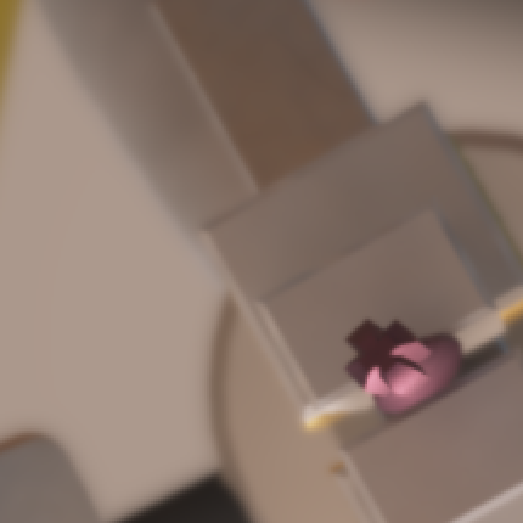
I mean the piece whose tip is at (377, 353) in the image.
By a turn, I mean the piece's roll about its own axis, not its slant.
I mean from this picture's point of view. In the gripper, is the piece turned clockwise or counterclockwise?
Counterclockwise
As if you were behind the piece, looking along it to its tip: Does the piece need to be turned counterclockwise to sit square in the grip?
Yes
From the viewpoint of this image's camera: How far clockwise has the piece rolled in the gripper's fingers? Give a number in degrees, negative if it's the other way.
-14.0
